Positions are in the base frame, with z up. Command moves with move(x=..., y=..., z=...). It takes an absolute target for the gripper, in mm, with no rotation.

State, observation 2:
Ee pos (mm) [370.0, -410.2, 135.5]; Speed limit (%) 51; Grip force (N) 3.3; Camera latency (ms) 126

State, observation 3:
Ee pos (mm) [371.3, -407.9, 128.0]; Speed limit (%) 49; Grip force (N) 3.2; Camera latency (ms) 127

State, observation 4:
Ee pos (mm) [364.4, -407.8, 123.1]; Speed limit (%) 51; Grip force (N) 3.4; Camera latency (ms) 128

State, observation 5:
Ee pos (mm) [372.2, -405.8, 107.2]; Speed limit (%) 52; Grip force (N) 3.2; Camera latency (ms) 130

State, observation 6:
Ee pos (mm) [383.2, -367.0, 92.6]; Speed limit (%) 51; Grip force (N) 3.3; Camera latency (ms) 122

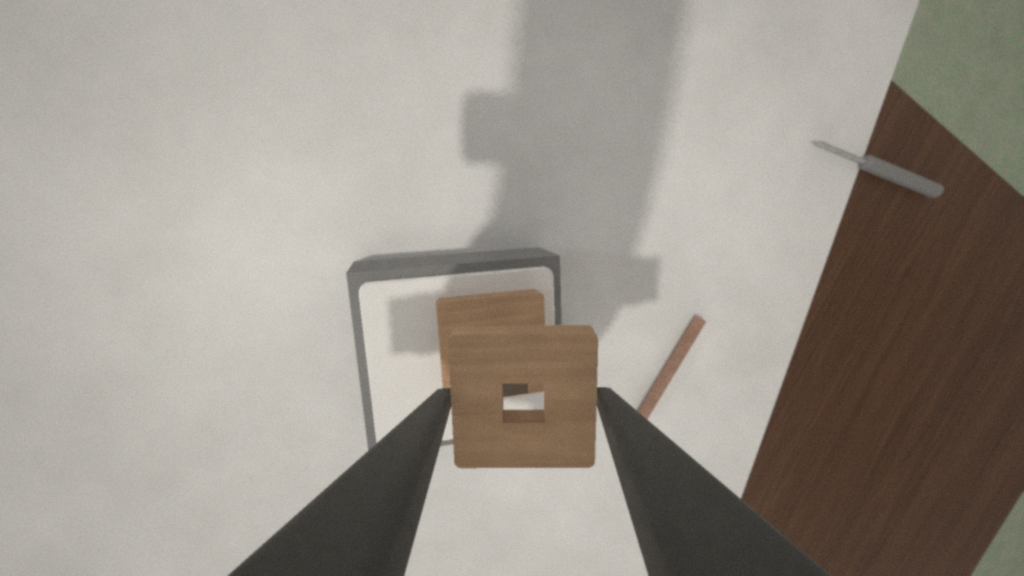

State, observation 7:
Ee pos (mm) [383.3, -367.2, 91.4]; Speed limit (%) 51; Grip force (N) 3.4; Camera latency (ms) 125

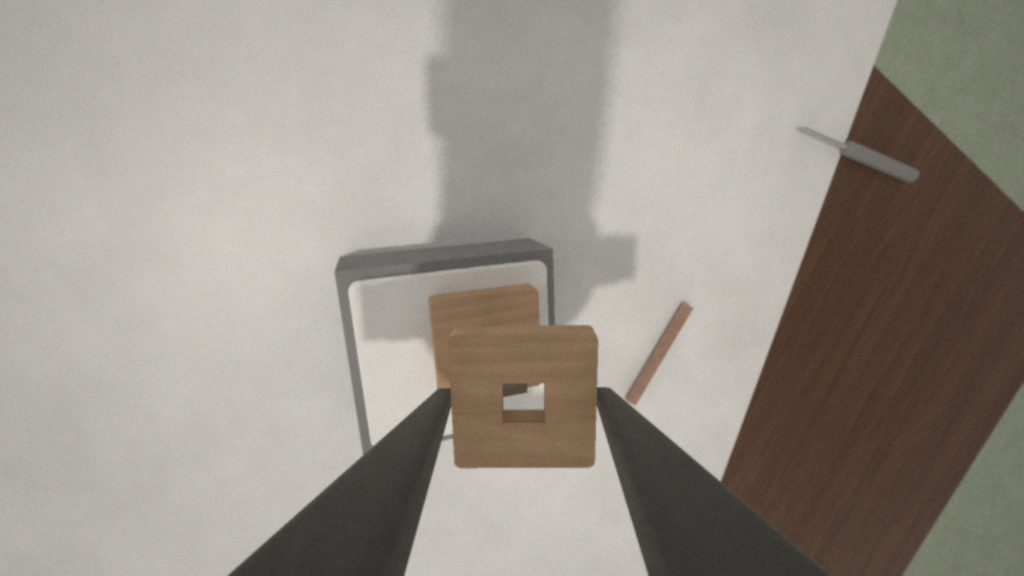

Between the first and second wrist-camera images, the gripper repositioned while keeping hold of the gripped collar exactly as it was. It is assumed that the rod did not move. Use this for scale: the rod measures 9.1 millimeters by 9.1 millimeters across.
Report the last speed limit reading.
51%
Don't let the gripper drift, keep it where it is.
move(x=383.3, y=-367.2, z=91.4)
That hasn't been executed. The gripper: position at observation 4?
[364.4, -407.8, 123.1]
